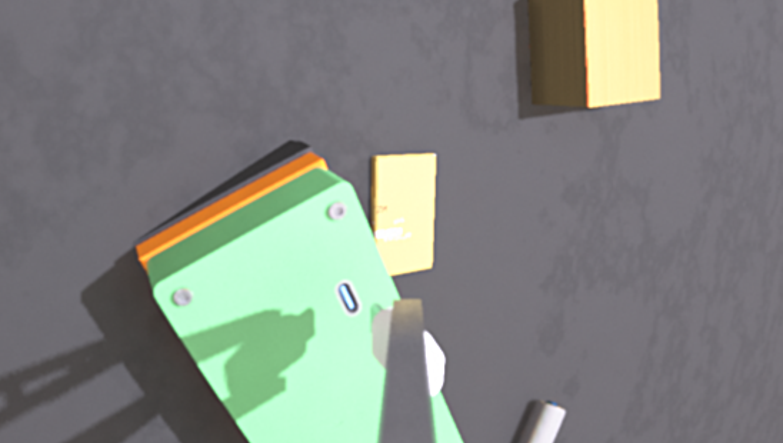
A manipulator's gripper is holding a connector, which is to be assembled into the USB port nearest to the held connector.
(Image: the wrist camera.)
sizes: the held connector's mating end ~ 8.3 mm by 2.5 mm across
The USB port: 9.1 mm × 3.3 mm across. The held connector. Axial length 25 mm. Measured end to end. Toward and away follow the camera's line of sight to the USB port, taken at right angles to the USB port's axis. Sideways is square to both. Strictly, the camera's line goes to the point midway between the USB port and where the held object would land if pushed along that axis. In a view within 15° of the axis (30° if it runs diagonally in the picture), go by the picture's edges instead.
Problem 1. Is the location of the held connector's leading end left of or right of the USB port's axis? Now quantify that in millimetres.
1.0 mm right
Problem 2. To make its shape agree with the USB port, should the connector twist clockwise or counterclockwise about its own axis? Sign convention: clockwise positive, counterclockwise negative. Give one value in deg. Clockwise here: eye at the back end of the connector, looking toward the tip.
-22
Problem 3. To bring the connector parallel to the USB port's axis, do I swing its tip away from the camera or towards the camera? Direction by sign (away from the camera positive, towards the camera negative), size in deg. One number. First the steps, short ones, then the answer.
If it were straight, the connector would be seen about 35° from end-on
It's seen about 37° from end-on
Its back end leans 37 - 35 = 2° away from the camera, so its tip points towards the camera
Final answer: 2
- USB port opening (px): (348, 298)
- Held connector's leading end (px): (374, 318)
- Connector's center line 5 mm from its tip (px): (384, 328)
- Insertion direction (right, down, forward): [-0.45, -0.27, 0.85]
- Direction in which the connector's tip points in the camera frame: [-0.45, -0.31, 0.84]
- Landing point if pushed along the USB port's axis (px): (350, 294)
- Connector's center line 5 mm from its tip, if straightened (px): (384, 327)
